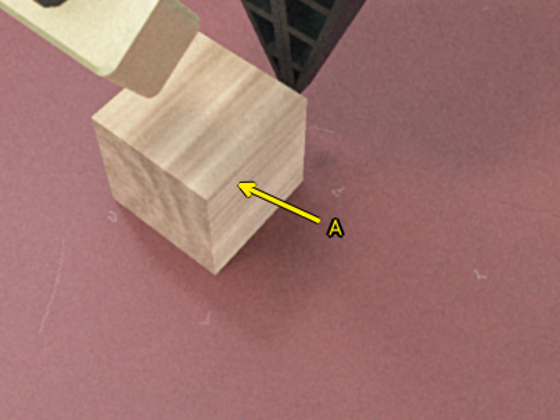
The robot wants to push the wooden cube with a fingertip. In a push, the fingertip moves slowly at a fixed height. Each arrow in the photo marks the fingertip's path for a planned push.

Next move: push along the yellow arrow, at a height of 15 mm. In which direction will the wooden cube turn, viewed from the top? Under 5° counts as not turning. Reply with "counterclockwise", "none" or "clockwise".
none
